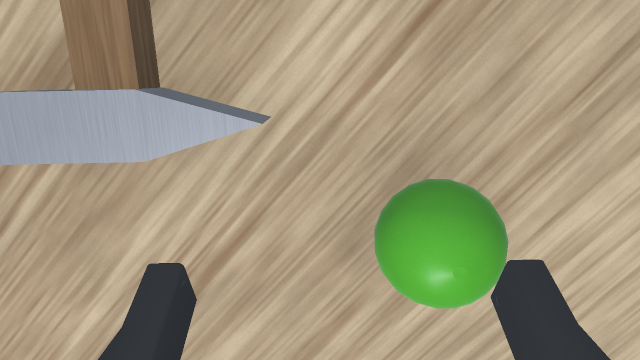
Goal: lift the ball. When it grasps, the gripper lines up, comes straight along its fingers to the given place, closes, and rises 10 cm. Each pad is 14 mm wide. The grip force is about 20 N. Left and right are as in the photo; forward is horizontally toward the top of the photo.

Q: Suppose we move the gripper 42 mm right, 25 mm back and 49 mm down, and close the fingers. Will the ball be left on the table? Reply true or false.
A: true

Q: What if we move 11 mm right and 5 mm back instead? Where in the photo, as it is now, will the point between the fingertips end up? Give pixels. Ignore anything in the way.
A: (385, 296)

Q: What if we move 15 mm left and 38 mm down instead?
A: (296, 227)

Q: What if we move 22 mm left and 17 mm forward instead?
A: (260, 221)

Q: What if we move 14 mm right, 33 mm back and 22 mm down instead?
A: (378, 334)

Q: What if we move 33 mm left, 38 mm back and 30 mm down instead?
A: (247, 331)

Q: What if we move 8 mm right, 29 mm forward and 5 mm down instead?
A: (377, 171)

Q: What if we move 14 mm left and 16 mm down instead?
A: (294, 254)
